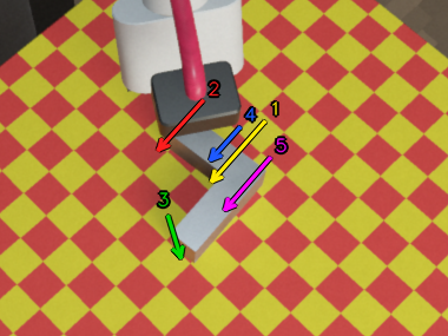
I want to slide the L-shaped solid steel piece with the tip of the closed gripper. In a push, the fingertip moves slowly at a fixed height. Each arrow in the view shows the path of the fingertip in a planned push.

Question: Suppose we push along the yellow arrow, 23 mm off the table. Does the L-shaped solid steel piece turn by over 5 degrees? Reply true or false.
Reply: false
